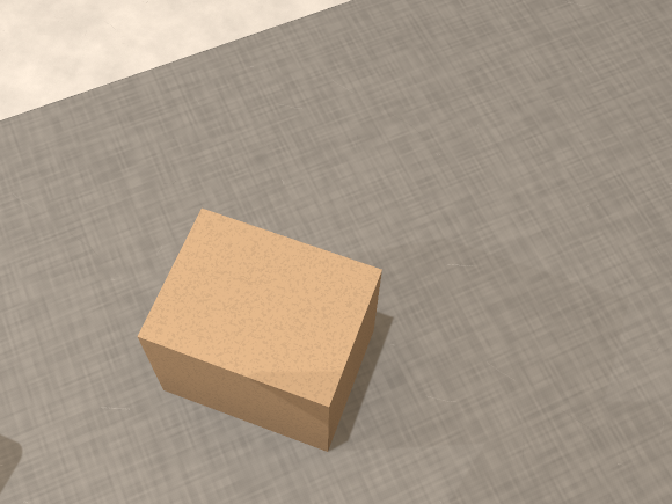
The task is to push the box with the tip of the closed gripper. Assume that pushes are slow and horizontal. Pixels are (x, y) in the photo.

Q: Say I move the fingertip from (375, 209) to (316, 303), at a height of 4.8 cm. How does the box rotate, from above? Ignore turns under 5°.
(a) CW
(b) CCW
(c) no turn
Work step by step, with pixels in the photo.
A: In the photo, it goes mostly down.
The center of mass is at (266, 333). Projected to the push's height, it's at (264, 316).
The push's line passes right of the center of mass.
Pushing down, right of the center of mass, turns it clockwise.
Answer: a
